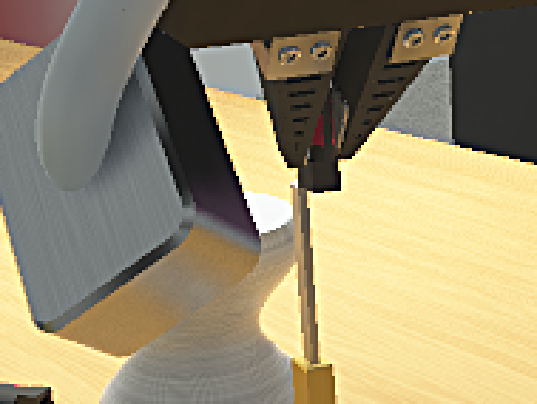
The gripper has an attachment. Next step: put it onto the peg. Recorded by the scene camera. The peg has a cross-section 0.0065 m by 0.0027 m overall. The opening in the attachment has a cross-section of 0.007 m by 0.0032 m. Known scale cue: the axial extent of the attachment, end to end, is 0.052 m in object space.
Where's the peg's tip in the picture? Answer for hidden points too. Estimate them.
(298, 184)
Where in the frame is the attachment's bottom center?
(319, 187)
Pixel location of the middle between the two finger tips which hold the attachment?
(314, 152)
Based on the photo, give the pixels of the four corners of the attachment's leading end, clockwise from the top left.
(297, 185), (325, 181), (342, 190), (313, 194)
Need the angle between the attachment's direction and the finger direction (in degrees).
35
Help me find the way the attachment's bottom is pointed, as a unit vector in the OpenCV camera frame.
[0.06, 0.94, 0.34]
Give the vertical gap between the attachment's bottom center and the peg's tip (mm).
0
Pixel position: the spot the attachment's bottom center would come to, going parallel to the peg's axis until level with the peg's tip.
(319, 188)
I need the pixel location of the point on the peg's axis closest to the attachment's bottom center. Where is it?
(298, 183)
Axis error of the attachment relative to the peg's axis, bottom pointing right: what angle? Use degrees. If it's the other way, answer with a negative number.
0
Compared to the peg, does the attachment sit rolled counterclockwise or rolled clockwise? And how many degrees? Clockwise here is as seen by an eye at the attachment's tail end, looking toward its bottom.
Can't tell exactly from this view: somewhere between 25 degrees clockwise and 5 degrees counterclockwise. I'd look again from closer, or from another side.
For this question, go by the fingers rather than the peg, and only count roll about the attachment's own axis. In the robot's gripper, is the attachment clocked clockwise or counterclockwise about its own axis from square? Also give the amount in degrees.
Can't tell exactly from this view: probably between 17 degrees clockwise and 13 degrees counterclockwise. I'd look again from closer, or from another side.
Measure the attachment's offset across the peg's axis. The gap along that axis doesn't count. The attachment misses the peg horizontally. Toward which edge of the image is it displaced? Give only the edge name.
right
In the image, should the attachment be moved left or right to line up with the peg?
Left
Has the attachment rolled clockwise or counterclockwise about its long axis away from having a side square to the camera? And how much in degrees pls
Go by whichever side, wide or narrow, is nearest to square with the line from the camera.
Unclear from this view: probably between 3 degrees clockwise and 27 degrees counterclockwise. I'd look again from closer, or from another side.
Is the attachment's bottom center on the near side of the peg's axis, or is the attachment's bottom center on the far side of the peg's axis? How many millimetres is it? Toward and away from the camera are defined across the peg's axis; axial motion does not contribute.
Hard to tell from this view: probably between 13 mm to the near side and 1 mm to the far side. I'd look again from closer, or from another side.
